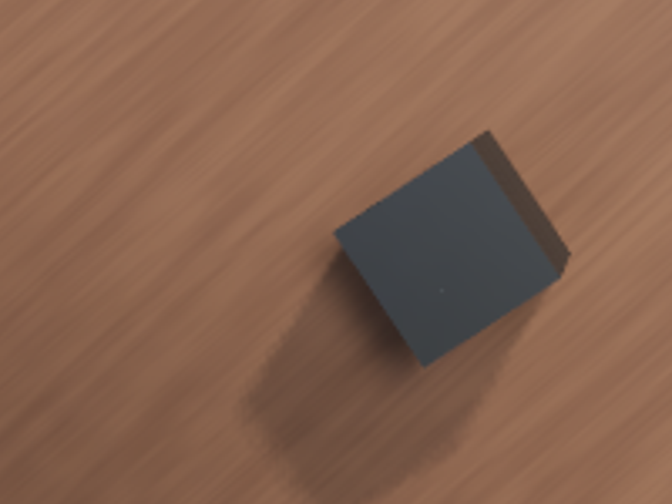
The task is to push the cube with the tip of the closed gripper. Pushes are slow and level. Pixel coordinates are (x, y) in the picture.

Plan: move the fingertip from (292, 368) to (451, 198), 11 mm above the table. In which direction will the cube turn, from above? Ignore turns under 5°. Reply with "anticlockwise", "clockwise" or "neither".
clockwise
